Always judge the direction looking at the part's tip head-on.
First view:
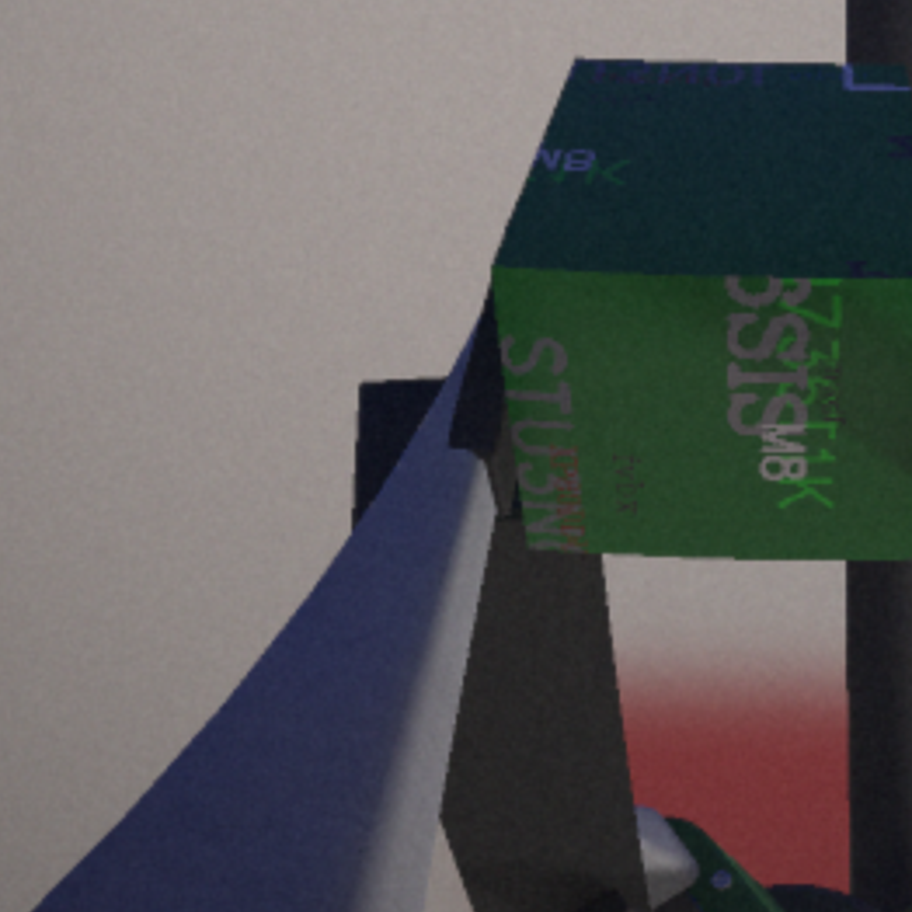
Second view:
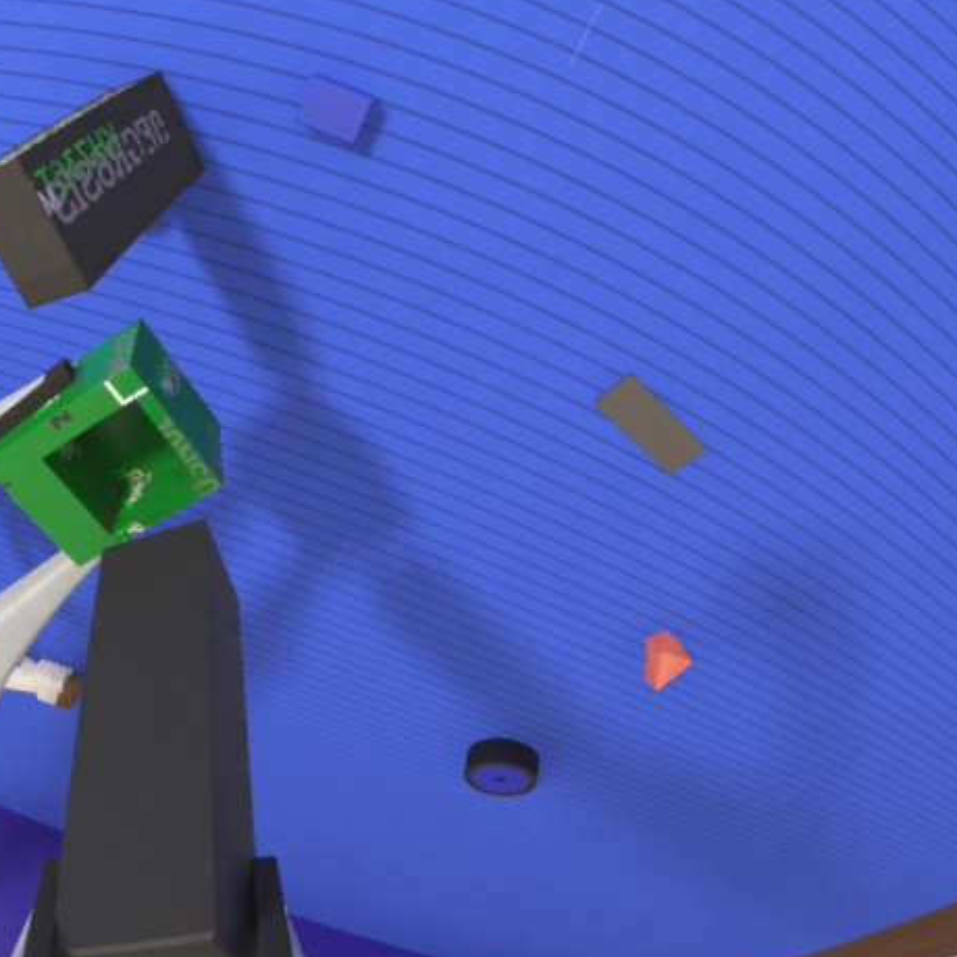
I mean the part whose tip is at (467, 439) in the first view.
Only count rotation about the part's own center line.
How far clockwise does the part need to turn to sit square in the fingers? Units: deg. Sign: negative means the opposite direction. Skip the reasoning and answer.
-20

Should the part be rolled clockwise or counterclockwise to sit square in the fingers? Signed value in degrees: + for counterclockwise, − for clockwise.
20
